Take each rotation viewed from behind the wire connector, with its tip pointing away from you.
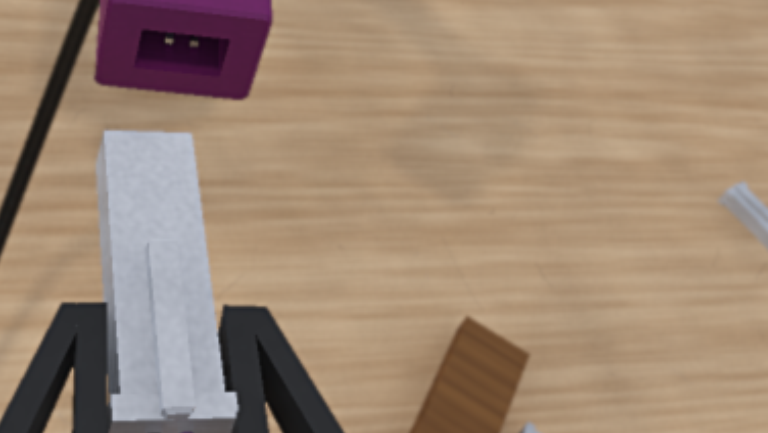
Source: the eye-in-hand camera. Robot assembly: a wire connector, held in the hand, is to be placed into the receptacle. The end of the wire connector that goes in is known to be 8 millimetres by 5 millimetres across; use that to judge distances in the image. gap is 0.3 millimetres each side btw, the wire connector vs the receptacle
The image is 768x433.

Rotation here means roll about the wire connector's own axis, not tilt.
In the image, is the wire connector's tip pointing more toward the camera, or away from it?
Away
